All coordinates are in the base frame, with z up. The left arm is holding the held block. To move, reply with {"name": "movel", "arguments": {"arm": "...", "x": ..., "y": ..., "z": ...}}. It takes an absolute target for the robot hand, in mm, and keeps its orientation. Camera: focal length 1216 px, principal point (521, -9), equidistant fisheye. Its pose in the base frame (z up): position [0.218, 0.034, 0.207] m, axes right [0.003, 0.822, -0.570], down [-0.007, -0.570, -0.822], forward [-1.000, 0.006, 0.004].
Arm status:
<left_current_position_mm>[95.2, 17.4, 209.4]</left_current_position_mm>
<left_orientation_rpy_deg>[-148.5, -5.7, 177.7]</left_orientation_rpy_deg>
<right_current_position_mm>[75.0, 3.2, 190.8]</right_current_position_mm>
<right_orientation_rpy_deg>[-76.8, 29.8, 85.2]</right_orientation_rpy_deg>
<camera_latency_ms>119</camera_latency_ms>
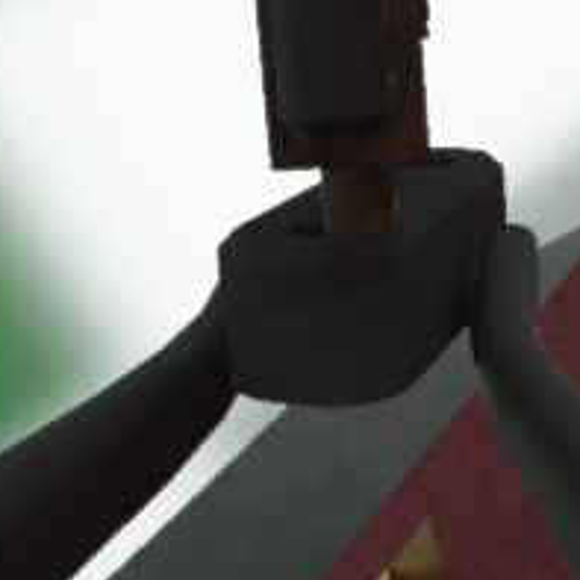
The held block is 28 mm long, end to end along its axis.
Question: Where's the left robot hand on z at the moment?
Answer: 209.4
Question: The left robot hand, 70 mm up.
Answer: {"name": "movel", "arguments": {"arm": "left", "x": 95.2, "y": 17.4, "z": 279.4}}
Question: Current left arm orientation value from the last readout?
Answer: [-148.5, -5.7, 177.7]
